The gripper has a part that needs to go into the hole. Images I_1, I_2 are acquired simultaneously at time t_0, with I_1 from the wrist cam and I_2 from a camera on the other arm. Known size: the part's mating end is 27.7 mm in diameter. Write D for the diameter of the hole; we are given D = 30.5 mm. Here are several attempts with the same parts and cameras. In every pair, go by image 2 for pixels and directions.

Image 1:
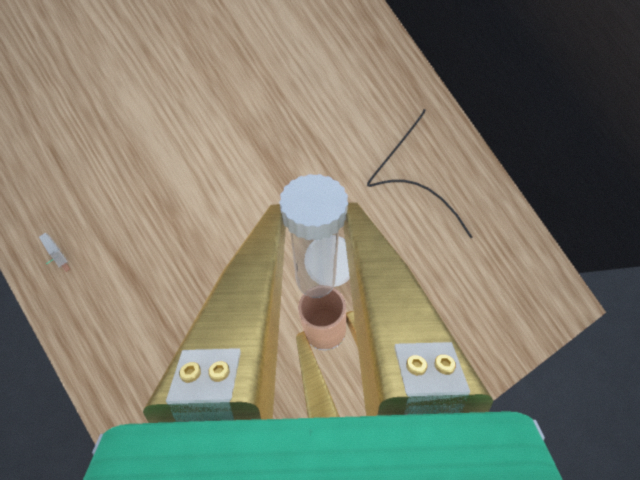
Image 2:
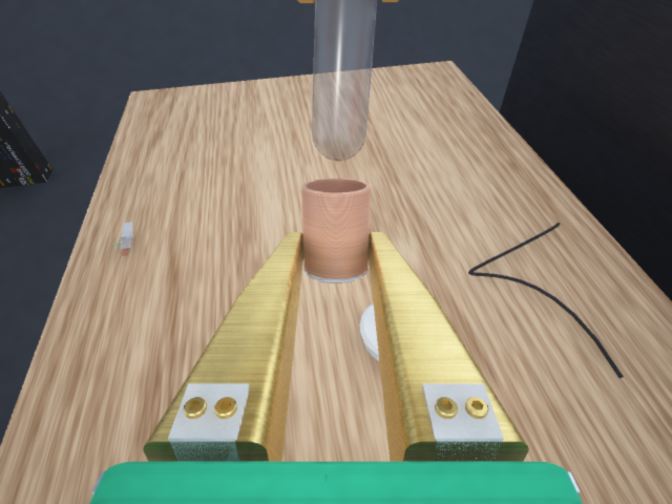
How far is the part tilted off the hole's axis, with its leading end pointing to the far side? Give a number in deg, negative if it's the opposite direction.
1

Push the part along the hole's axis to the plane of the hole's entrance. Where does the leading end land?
(337, 180)

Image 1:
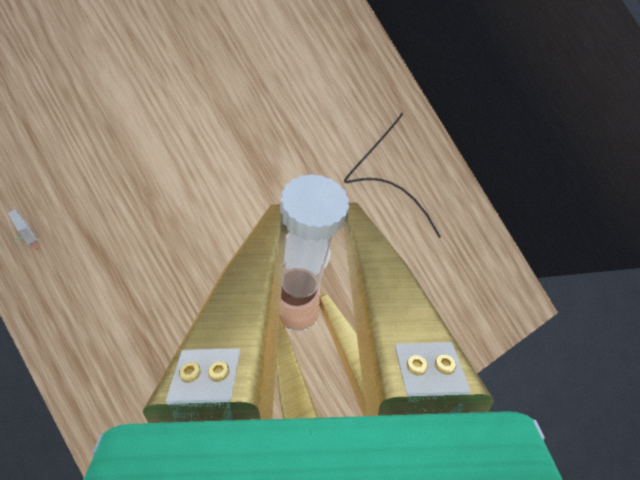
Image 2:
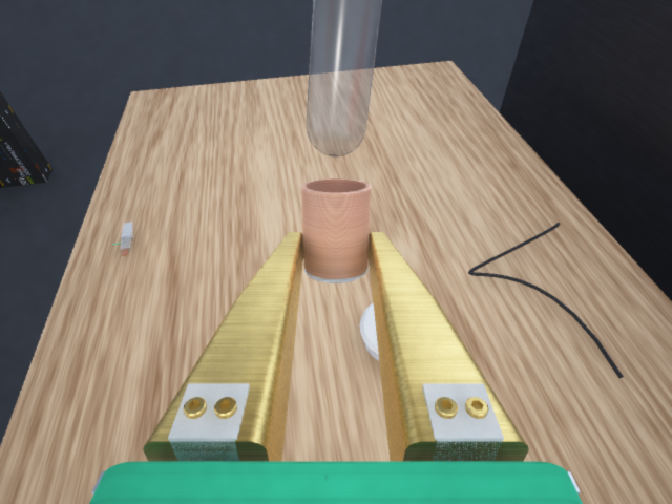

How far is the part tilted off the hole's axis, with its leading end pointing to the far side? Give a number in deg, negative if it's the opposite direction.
2

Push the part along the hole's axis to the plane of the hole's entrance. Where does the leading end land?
(333, 188)

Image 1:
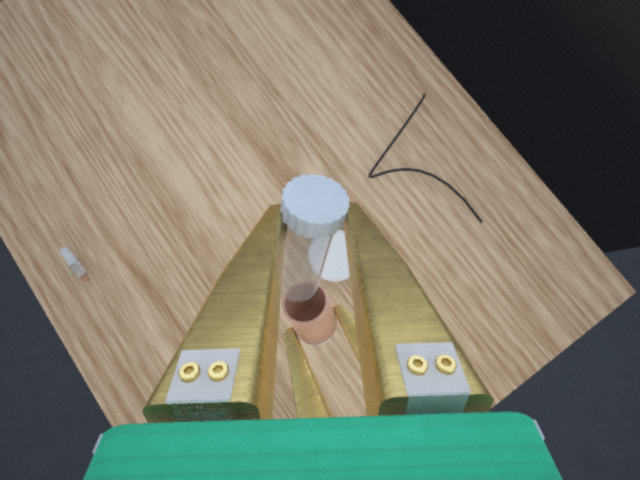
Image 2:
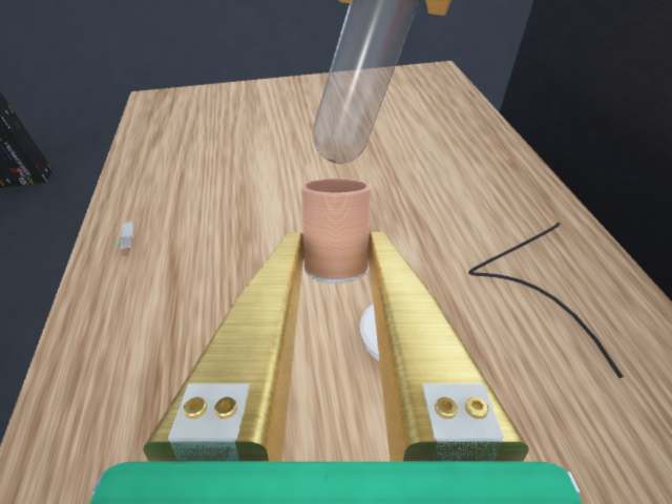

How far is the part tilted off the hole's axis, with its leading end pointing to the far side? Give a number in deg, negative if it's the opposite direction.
4

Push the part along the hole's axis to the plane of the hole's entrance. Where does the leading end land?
(331, 183)

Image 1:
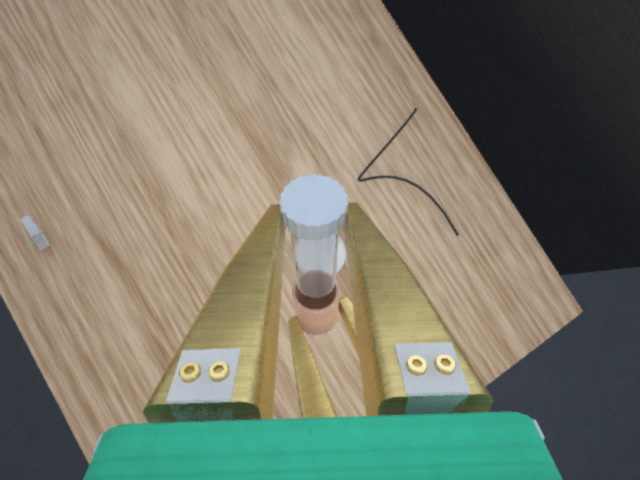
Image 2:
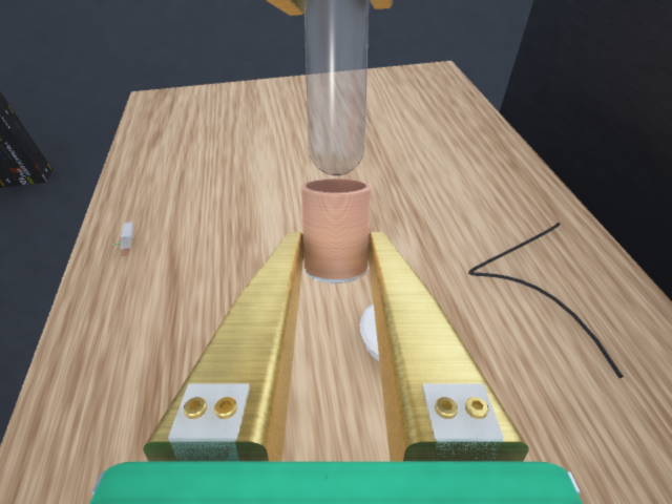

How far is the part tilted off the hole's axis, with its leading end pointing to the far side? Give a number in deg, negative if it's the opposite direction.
0

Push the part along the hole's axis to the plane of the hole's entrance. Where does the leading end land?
(336, 185)

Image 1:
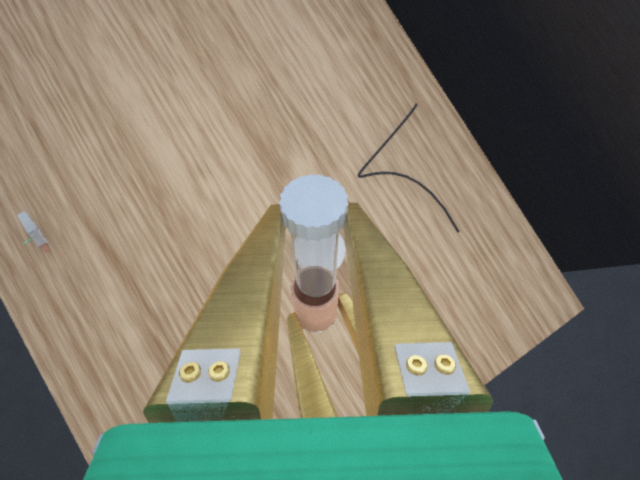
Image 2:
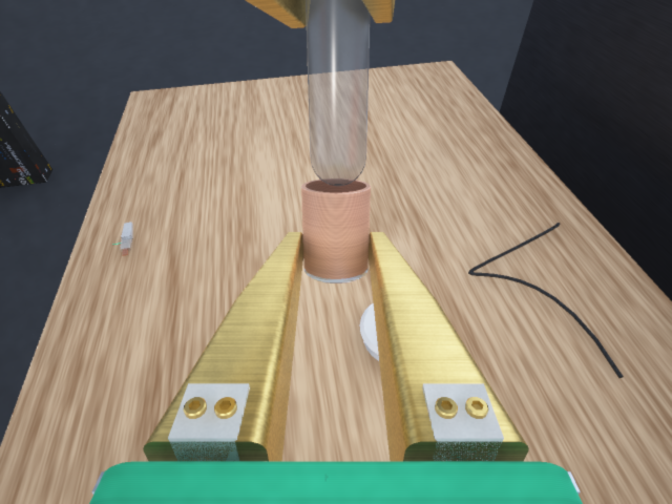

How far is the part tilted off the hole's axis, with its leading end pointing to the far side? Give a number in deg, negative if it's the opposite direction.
0

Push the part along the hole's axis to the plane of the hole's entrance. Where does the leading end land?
(338, 185)

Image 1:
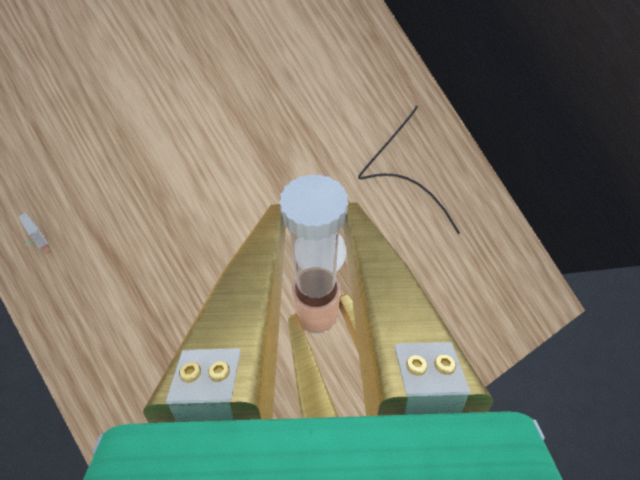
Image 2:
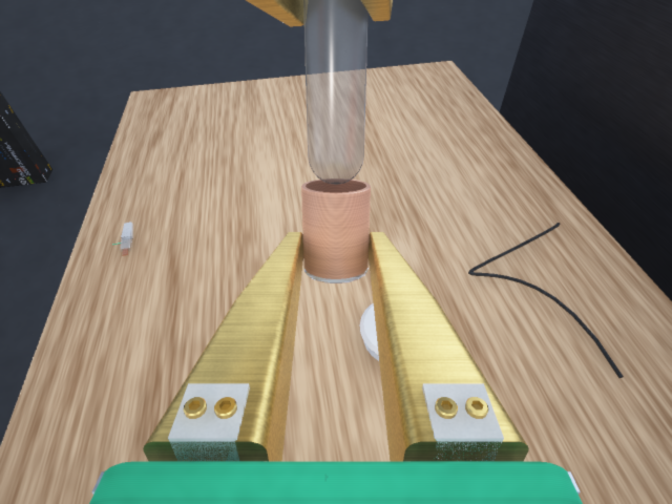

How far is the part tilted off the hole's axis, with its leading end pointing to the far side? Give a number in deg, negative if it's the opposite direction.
0

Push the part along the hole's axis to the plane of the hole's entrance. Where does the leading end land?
(336, 185)
